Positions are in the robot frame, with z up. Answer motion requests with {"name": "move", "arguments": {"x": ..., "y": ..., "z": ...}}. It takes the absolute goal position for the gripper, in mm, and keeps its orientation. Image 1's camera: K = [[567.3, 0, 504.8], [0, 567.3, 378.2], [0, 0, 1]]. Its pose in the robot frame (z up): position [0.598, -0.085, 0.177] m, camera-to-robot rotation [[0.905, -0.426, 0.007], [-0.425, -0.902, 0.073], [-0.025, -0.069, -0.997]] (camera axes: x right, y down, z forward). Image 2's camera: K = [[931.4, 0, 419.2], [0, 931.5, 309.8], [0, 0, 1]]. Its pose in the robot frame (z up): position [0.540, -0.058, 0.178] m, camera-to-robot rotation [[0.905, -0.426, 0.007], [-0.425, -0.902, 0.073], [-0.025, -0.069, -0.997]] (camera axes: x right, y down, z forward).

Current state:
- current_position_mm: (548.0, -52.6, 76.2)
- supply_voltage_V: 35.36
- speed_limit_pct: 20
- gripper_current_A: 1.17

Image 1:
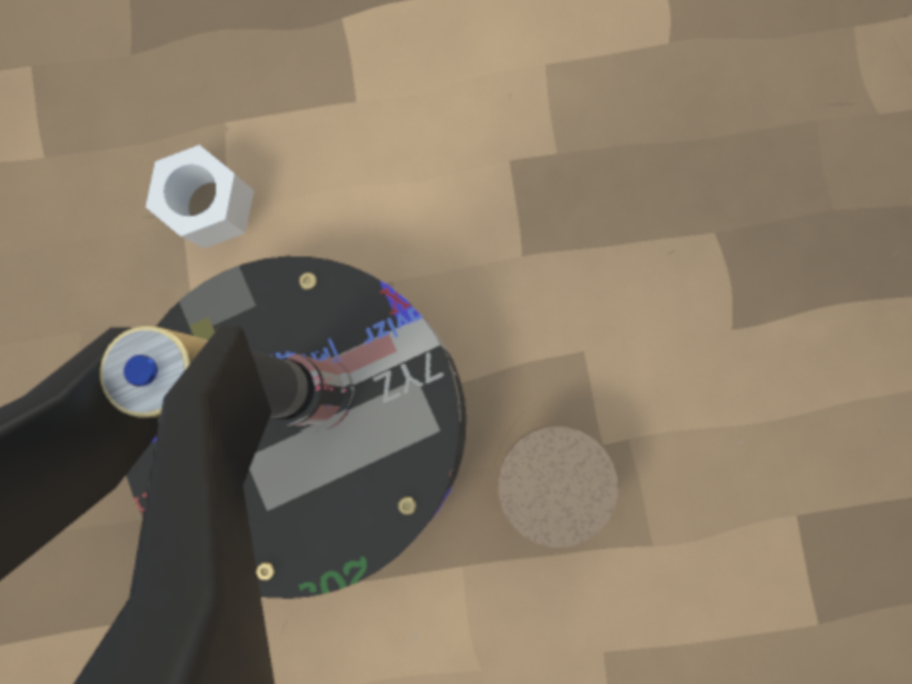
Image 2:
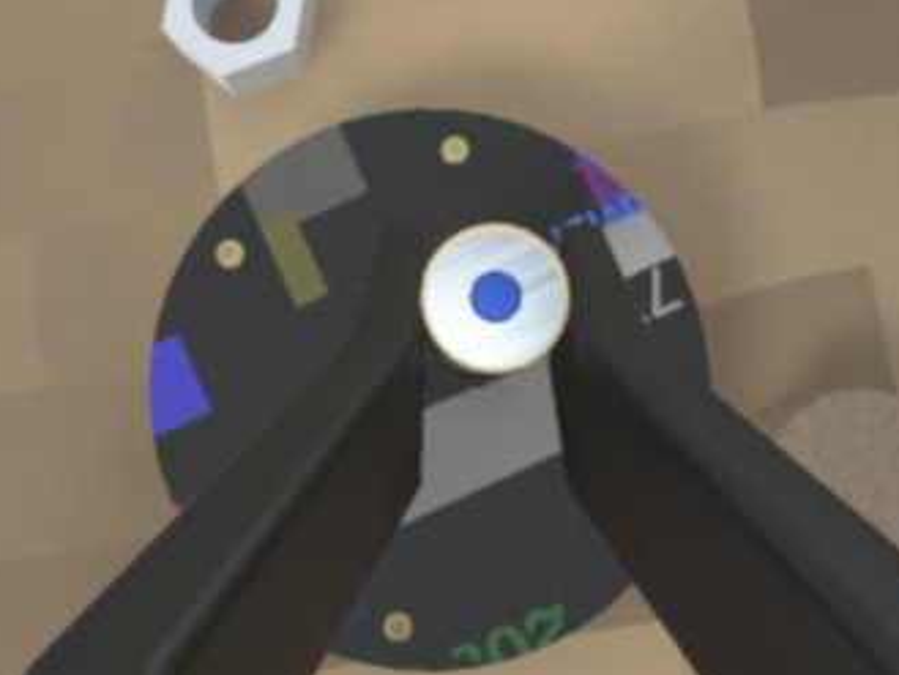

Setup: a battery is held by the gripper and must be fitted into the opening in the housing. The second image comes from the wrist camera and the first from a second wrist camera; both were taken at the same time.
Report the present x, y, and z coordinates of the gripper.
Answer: (548.0, -52.6, 76.2)
